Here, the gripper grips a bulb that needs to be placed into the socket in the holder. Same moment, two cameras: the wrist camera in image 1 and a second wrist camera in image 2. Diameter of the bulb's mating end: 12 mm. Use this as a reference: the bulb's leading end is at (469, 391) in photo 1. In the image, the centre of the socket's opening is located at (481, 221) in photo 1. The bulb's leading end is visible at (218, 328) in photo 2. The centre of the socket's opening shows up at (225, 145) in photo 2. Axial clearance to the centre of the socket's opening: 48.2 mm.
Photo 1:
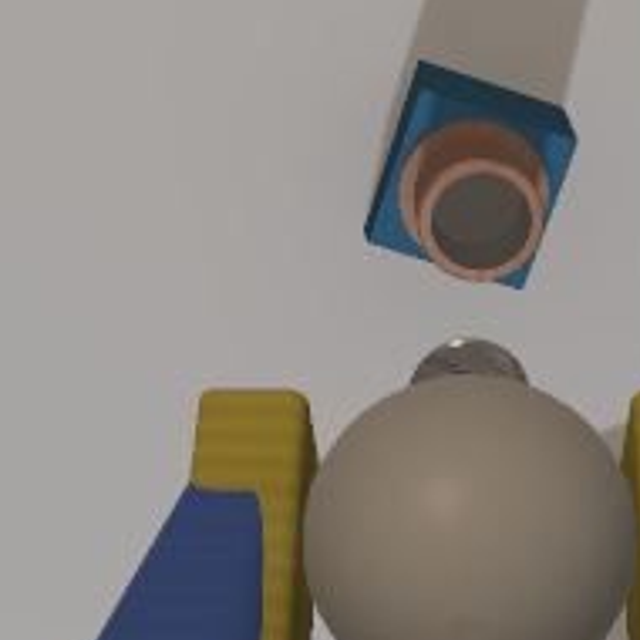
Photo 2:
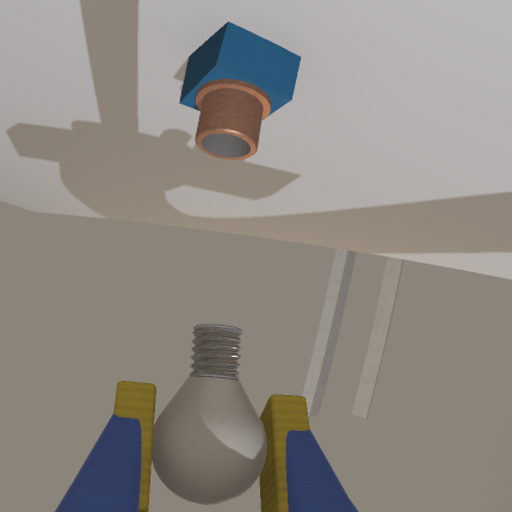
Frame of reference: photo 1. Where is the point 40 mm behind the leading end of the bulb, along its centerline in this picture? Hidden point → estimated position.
(469, 630)
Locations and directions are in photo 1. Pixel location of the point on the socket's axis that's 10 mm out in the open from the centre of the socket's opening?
(487, 244)
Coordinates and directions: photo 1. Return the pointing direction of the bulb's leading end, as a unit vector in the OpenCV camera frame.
[0.00, -0.31, 0.95]
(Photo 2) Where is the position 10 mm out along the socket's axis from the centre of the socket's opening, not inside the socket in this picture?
(220, 179)
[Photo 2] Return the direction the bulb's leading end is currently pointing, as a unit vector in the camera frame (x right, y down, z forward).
[0.08, -0.98, 0.18]
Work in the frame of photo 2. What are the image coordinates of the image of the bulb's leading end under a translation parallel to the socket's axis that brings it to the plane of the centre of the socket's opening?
(246, 144)
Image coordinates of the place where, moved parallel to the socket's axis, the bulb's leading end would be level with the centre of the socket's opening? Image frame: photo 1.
(442, 245)
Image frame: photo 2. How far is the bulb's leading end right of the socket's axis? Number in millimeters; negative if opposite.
5.3
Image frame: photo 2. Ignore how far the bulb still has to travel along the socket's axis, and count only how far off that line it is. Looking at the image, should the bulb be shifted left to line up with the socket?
Yes
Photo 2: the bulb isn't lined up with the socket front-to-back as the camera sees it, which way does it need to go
back, away from the camera
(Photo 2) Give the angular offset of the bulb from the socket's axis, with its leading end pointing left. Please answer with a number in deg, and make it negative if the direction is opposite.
4.4
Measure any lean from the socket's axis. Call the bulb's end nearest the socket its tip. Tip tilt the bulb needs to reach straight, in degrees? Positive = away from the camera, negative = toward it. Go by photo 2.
-2.4°
